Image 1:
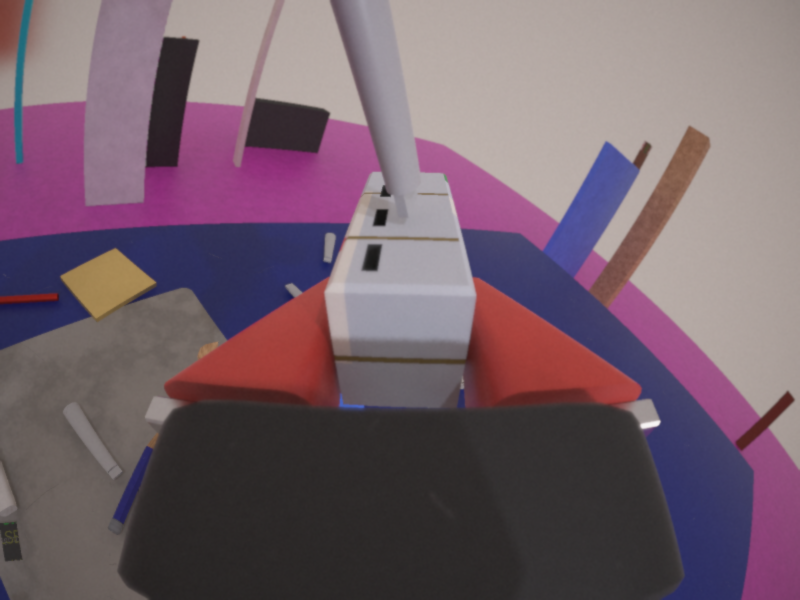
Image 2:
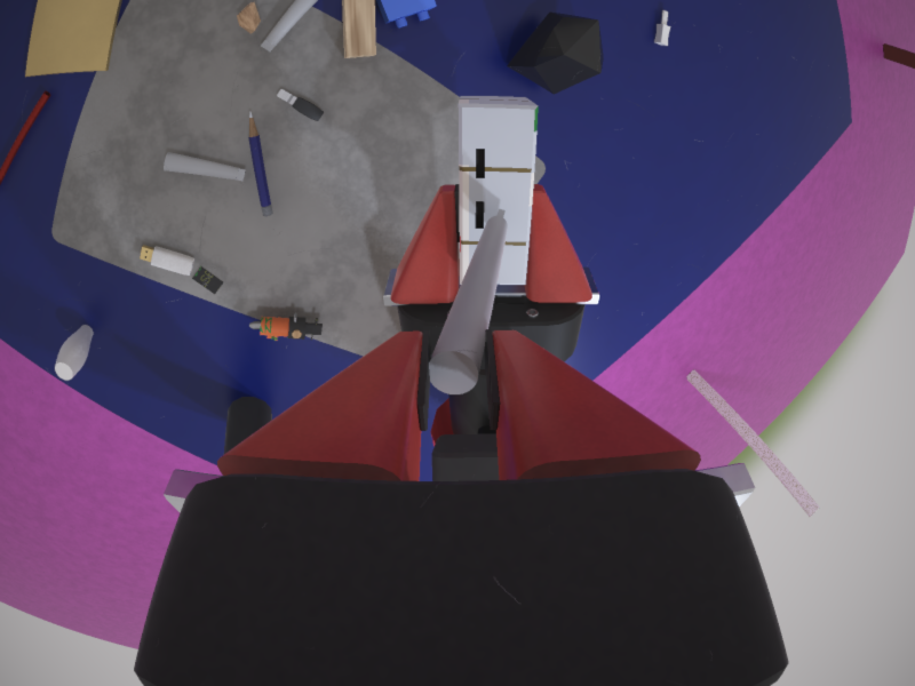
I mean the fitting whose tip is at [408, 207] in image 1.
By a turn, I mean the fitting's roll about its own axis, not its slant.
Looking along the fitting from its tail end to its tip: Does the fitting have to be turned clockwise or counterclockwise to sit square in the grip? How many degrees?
12 degrees counterclockwise
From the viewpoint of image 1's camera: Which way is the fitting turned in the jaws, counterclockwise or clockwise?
clockwise
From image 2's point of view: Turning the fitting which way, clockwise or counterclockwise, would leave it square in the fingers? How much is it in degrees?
12 degrees counterclockwise
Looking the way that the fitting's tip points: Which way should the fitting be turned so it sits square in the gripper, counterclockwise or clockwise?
counterclockwise
